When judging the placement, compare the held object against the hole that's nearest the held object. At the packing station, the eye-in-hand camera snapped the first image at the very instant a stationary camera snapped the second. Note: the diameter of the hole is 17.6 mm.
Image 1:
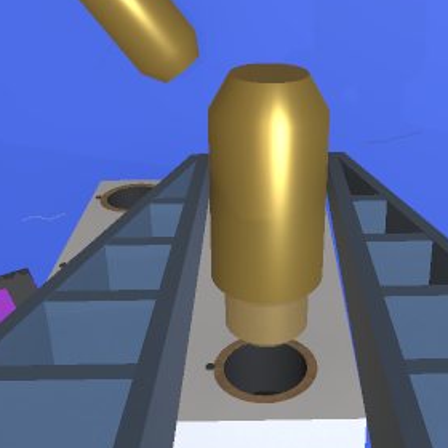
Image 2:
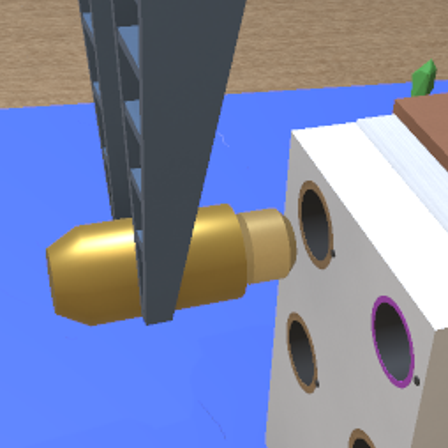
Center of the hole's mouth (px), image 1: (265, 366)
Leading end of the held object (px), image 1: (266, 329)
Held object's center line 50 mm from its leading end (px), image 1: (268, 103)
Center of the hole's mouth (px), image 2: (314, 224)
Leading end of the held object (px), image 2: (288, 241)
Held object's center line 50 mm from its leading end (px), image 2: (78, 276)
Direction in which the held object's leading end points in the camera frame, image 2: [0.93, -0.13, 0.35]
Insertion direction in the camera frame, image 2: [0.92, -0.14, 0.38]
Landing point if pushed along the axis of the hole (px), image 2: (313, 236)
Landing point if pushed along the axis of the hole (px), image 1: (266, 355)

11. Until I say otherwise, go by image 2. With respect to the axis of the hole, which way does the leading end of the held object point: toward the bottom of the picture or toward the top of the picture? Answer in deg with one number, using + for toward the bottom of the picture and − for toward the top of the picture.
0.6

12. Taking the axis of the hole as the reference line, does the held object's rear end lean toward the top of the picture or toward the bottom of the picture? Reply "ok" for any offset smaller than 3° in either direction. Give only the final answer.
ok

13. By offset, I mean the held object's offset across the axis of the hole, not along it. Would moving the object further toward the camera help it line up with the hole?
Yes

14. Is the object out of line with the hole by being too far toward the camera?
No

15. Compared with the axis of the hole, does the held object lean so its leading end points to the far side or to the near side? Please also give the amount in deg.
Near side, 1.3°

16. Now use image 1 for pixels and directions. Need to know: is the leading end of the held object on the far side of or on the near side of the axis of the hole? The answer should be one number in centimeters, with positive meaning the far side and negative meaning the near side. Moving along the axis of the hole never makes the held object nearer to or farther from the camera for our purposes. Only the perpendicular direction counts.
0.38

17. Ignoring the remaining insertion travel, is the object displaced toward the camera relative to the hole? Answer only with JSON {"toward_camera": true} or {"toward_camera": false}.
{"toward_camera": false}
